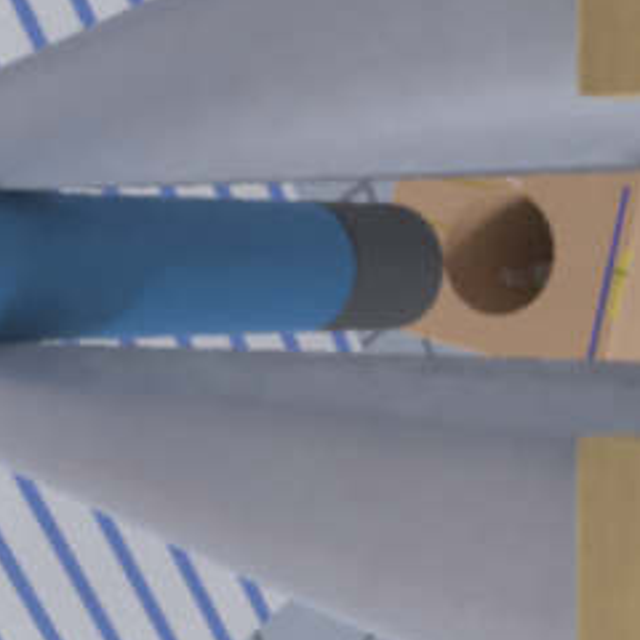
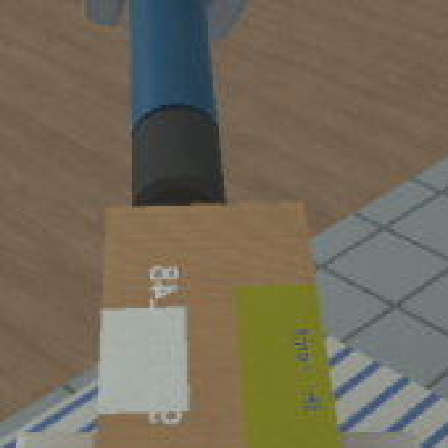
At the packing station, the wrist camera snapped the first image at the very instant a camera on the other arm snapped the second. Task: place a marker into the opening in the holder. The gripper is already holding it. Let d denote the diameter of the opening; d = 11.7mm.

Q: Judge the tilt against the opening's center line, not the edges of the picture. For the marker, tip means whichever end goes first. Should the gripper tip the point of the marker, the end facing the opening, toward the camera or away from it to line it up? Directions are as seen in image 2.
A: Toward the camera
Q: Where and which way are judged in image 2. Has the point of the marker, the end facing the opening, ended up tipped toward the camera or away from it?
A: Away from it
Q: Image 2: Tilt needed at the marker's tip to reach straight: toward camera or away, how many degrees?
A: Toward, 3°
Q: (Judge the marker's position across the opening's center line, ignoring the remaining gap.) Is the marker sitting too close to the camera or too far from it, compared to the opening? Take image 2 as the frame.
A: Too far
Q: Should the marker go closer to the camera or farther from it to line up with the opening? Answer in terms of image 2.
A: Closer
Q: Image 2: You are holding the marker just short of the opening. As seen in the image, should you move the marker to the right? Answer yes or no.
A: Yes
